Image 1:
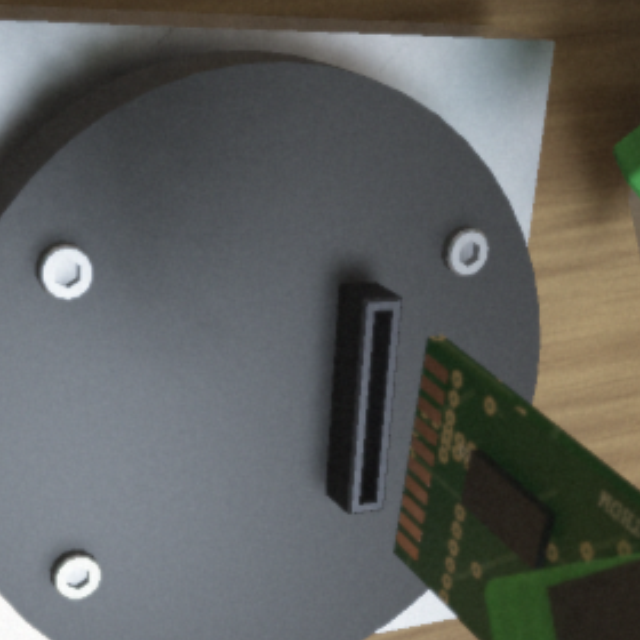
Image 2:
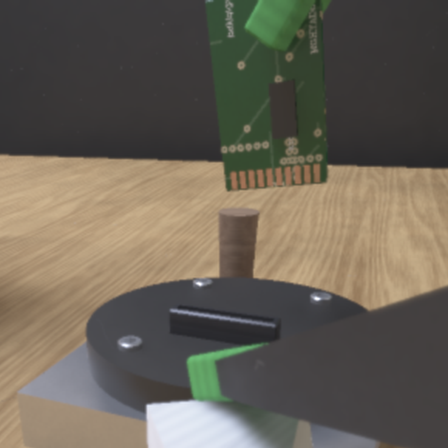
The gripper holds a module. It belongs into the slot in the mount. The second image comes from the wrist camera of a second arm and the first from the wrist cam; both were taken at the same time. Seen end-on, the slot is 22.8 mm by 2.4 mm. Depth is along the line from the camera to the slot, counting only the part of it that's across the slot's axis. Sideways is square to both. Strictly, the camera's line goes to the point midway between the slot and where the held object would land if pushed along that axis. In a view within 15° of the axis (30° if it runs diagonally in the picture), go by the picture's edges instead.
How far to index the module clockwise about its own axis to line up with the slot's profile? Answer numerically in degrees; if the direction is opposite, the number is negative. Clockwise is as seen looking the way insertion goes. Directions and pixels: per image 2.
1.4
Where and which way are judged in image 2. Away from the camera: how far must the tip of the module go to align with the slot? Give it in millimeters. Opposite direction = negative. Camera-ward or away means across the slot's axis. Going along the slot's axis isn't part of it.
-8.2
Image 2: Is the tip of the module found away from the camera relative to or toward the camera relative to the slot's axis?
away
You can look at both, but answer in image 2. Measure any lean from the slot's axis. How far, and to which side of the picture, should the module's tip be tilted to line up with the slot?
8.3° to the left
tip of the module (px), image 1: (415, 448)
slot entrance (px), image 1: (375, 410)
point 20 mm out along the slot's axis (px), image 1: (468, 479)
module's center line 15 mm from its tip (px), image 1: (510, 534)
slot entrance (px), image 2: (224, 313)
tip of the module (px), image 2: (275, 186)
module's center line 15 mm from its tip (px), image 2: (270, 112)
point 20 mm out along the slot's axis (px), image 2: (227, 225)
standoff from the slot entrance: 26.7 mm
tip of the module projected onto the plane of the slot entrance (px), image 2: (267, 302)
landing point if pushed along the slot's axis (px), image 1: (291, 355)
